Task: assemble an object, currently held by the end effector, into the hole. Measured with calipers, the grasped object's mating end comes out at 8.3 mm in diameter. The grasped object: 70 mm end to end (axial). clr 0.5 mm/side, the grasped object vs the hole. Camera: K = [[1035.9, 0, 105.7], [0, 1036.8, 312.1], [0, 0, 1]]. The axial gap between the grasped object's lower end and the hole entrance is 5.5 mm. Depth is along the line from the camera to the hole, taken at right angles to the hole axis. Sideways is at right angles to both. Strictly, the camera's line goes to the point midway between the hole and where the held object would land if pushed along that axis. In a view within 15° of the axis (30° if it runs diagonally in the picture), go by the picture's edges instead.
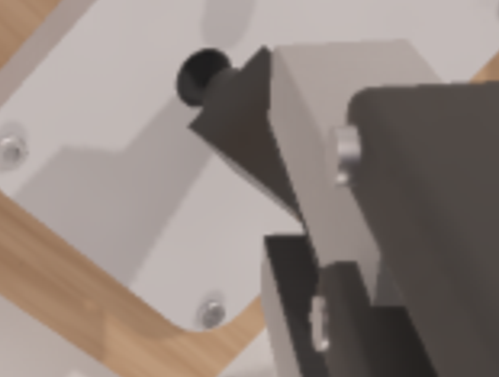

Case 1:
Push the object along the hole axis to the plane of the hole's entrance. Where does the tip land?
(211, 80)
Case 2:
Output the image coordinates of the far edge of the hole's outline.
(223, 94)
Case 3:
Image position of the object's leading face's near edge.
(210, 79)
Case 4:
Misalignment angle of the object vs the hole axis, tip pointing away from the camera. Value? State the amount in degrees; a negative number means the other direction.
0
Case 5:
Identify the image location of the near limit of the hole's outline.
(184, 62)
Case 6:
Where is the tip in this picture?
(227, 93)
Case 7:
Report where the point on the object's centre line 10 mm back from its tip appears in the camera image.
(259, 119)
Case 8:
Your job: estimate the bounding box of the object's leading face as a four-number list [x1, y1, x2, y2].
[203, 68, 250, 118]
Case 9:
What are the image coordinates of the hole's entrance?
(204, 78)
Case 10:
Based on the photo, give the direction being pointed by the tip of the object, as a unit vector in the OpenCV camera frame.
[-0.36, -0.52, 0.77]
